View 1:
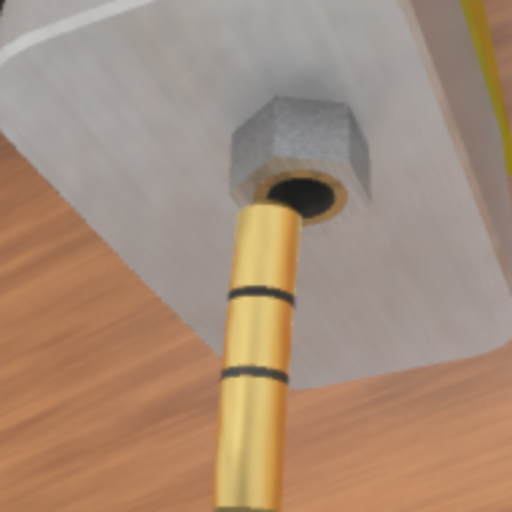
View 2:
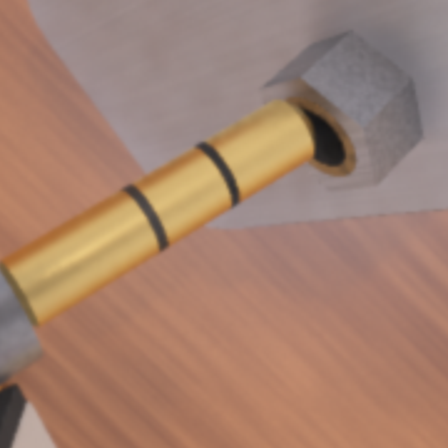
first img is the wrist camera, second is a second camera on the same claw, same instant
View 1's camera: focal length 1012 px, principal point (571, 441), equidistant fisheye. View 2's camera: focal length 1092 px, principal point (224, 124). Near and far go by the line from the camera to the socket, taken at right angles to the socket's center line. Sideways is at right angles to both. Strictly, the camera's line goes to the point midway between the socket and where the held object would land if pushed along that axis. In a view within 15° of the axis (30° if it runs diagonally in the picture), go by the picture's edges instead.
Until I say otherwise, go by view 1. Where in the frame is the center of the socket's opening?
(300, 198)
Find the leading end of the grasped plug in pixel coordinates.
(270, 209)
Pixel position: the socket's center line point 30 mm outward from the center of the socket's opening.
(307, 487)
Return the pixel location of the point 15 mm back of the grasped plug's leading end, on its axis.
(256, 359)
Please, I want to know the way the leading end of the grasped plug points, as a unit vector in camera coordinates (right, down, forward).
[0.00, -0.98, 0.20]
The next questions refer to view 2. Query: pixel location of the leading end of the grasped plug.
(299, 125)
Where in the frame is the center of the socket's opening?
(316, 137)
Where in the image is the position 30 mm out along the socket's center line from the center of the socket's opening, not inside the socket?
(84, 360)
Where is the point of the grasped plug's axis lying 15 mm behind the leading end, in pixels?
(162, 207)
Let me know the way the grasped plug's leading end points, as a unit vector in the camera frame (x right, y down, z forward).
[0.81, -0.47, 0.35]
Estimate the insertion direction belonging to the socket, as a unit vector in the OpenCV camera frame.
[0.66, -0.59, 0.46]
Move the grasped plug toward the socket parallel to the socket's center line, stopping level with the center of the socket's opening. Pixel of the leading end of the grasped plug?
(312, 113)
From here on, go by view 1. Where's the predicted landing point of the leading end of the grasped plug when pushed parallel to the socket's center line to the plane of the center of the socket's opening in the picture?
(270, 194)
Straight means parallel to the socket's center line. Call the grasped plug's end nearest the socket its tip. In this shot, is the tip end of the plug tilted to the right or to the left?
It's tilted to the right.
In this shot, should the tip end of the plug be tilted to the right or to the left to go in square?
It should be tilted to the left.
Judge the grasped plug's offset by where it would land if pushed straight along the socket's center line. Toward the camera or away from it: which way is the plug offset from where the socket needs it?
Toward
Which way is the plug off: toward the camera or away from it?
Toward the camera, 0.7 mm.
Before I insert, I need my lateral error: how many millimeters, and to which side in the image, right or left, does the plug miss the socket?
2.9 mm, left
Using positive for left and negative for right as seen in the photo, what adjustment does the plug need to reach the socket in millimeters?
-2.9 mm
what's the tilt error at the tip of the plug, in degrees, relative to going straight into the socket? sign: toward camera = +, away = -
+11.8°
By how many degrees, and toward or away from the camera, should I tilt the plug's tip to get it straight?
11.8 degrees, away from the camera.
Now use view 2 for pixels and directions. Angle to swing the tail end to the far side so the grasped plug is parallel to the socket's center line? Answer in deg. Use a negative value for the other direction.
-6.1
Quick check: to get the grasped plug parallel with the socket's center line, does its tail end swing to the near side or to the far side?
near side
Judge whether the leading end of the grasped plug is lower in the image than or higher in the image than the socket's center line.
higher
